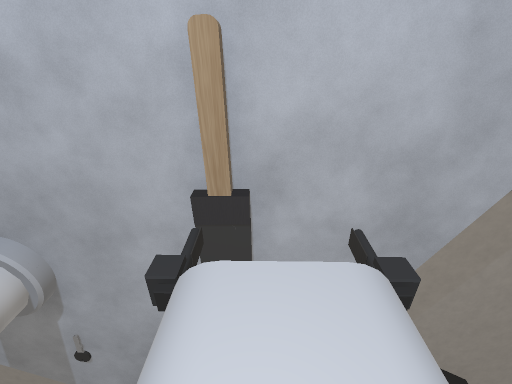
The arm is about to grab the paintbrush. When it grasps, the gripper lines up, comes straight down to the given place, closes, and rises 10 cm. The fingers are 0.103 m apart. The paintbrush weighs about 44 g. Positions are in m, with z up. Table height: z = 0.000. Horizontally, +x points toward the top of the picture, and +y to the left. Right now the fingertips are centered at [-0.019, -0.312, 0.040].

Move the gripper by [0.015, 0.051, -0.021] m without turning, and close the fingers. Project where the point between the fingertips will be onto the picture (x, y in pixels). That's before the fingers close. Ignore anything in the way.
[207, 202]

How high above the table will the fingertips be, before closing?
0.019 m

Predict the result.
The fingers miss it, and close on air.
